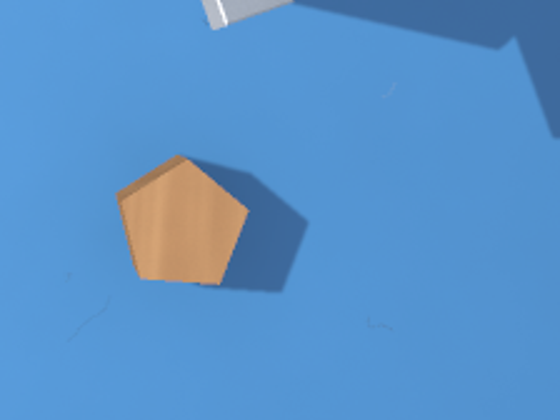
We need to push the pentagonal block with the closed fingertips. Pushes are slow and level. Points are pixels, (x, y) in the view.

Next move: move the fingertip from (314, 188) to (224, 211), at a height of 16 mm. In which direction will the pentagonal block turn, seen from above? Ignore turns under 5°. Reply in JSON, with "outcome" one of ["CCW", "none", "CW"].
{"outcome": "none"}
